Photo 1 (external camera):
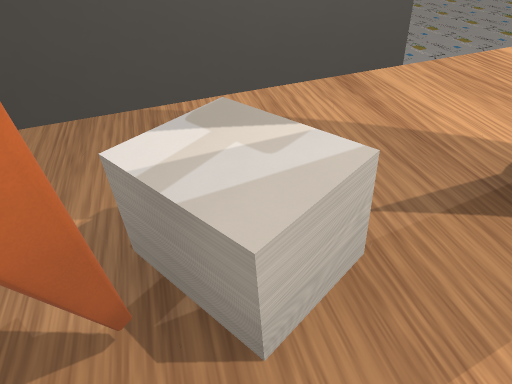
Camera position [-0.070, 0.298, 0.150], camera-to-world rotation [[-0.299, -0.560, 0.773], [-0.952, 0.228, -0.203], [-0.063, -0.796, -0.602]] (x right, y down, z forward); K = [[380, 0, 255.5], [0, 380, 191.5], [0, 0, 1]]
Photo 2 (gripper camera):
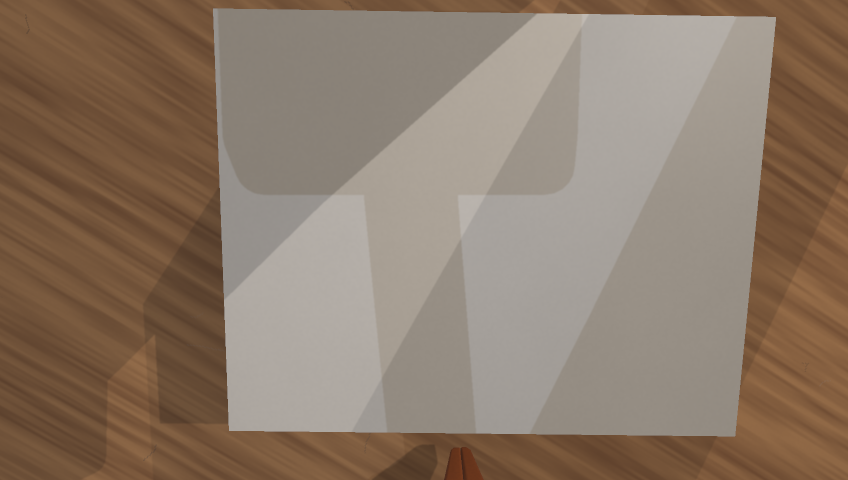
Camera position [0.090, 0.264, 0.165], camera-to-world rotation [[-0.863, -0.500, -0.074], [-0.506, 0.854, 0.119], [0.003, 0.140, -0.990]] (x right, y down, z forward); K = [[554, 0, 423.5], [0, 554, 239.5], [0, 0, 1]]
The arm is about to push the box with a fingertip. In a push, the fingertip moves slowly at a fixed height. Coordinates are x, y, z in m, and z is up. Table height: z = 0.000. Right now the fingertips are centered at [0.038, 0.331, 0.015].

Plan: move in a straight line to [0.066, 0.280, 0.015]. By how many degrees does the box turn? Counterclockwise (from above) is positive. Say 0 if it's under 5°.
0

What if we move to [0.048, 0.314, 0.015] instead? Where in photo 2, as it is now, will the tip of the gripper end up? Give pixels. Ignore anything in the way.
[461, 389]

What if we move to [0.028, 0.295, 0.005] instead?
[549, 356]
